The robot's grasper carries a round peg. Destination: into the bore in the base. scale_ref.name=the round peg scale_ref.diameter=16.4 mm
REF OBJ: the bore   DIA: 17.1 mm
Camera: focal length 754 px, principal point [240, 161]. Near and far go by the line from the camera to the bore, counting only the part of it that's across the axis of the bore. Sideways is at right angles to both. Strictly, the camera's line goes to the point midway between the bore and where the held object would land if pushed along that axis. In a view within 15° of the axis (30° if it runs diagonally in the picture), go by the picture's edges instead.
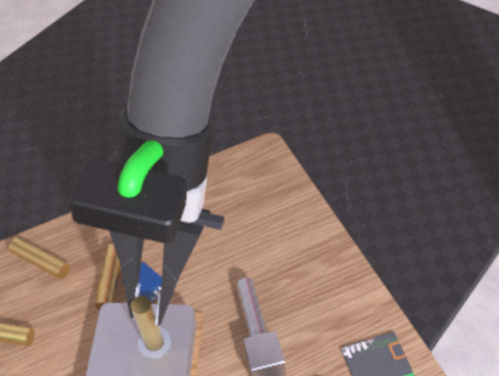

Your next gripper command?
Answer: It's lined up and straight, so push it straight in.

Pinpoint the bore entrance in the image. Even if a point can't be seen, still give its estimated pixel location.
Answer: [154, 342]

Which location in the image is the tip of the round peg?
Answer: [154, 341]

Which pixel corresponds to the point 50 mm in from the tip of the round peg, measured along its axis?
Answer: [144, 313]

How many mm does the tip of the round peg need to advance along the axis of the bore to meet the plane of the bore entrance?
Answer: 0.2 mm

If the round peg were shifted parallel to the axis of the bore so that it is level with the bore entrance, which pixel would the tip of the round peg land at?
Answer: [154, 342]

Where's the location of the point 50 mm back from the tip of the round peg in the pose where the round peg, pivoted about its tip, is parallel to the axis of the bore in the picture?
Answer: [144, 313]
